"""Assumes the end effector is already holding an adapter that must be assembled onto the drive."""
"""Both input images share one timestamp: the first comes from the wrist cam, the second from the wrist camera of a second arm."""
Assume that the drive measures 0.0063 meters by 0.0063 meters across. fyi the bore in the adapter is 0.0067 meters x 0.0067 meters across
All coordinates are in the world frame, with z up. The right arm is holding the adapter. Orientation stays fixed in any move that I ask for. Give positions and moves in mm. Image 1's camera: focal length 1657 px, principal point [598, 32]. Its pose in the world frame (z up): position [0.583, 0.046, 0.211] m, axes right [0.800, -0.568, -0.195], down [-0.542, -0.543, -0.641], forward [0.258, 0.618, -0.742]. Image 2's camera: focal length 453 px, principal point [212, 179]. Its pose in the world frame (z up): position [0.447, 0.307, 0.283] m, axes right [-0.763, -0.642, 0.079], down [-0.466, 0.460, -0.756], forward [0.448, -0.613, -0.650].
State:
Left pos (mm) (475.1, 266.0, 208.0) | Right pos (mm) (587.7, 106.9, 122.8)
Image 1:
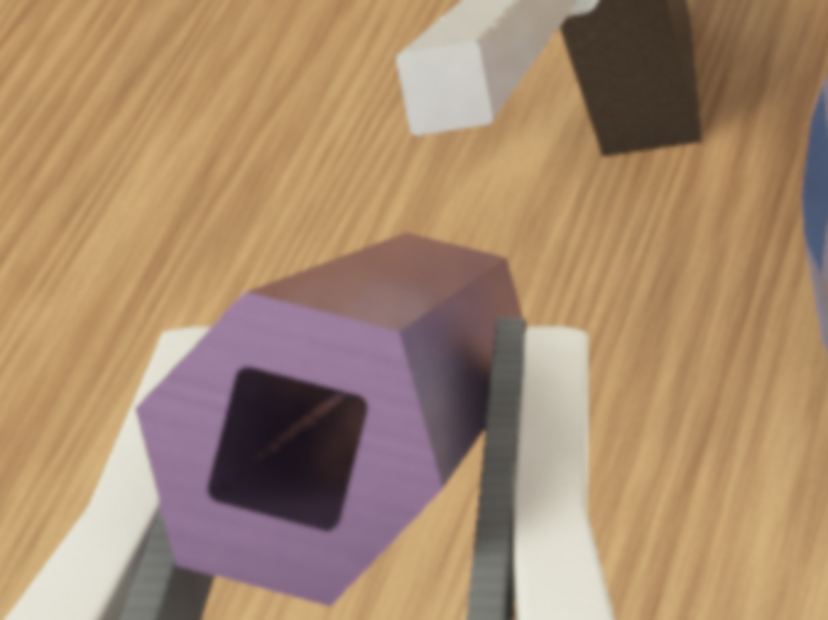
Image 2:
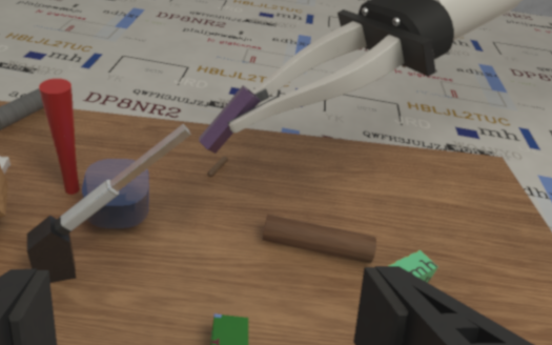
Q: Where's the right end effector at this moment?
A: (587.7, 106.9, 122.8)
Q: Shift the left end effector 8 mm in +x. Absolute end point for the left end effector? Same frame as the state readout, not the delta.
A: (483.1, 266.0, 208.0)
